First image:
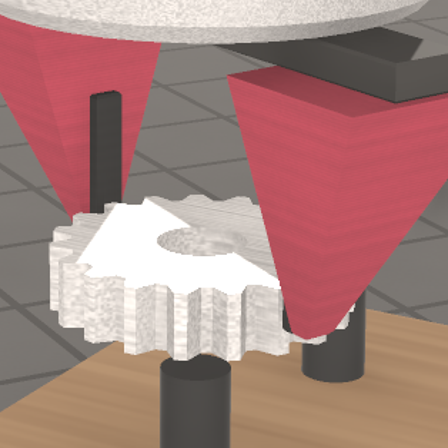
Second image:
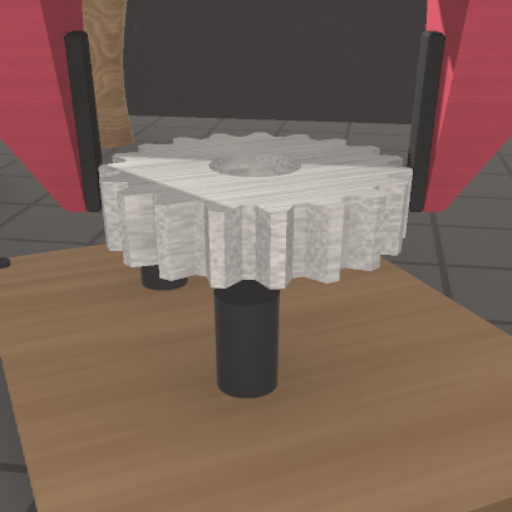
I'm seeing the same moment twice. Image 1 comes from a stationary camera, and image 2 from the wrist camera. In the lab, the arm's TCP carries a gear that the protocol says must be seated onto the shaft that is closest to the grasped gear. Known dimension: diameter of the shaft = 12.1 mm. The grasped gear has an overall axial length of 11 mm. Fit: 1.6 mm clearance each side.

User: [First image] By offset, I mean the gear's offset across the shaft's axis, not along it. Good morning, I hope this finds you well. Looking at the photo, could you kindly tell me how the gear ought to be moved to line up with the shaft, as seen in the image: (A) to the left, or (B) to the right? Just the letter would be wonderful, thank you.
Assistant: A
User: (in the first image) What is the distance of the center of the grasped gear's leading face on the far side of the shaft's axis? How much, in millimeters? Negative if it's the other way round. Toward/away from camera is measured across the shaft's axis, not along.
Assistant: -1.3
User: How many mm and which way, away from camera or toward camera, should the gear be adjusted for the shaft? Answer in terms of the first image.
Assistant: 1.3 mm away from the camera.
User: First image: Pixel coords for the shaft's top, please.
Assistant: (195, 366)
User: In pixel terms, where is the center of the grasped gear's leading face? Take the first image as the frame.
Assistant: (201, 304)
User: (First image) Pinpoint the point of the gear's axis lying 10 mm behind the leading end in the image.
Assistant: (201, 247)
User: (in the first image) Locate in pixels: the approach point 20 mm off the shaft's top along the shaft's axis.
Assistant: (196, 254)
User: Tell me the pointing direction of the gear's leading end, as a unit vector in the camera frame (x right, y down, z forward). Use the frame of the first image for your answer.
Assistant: [0.00, 0.98, 0.18]
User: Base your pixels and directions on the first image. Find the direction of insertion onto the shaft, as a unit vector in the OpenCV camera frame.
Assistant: [0.00, 0.98, 0.18]
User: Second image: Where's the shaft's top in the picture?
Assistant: (246, 291)
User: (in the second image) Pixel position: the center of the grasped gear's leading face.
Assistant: (255, 229)
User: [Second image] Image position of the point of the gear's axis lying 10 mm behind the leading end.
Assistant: (255, 171)
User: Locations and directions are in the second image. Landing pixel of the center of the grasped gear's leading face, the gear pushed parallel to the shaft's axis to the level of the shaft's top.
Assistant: (255, 291)
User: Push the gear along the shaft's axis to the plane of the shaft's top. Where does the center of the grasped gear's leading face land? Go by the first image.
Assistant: (200, 369)
